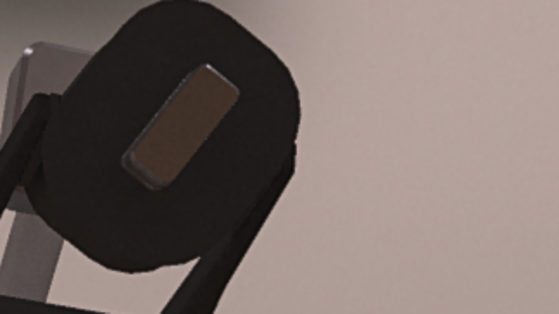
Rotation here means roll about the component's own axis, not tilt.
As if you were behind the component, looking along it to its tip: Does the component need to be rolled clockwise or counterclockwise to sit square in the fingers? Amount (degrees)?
Clockwise, 29°

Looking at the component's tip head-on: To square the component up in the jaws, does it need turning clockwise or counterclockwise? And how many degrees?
Counterclockwise, 29°

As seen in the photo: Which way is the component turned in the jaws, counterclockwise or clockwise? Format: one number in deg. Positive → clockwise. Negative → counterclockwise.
29
